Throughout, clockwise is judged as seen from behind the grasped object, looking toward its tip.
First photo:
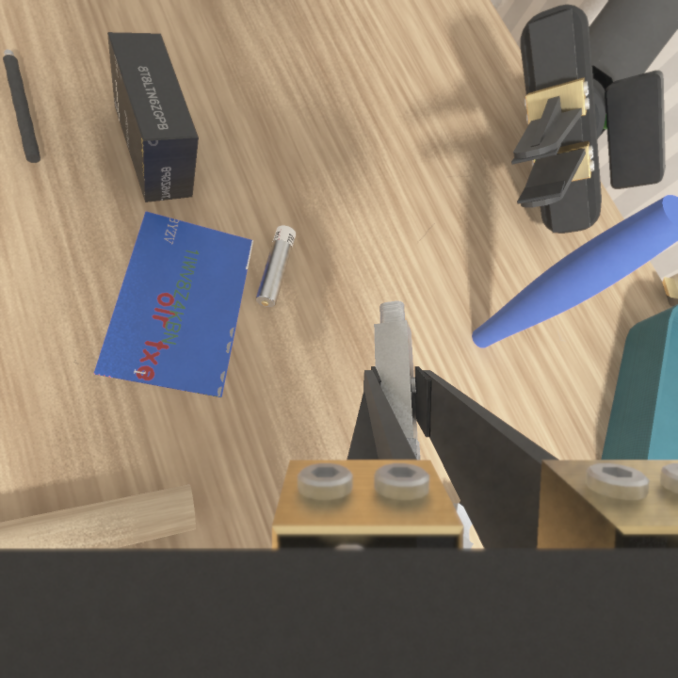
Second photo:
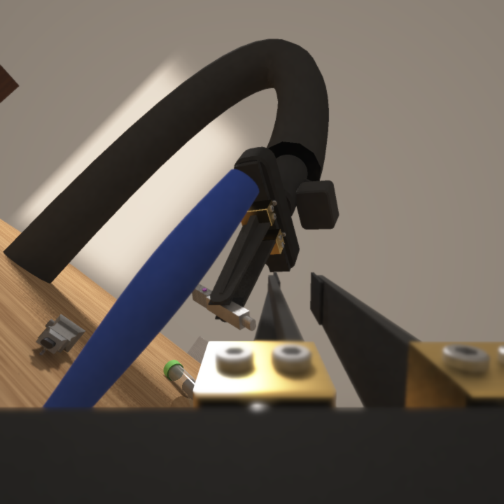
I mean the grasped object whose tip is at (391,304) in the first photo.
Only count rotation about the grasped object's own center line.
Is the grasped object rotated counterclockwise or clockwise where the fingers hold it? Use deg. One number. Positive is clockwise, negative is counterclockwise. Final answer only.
-17

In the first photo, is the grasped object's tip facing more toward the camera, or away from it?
Away
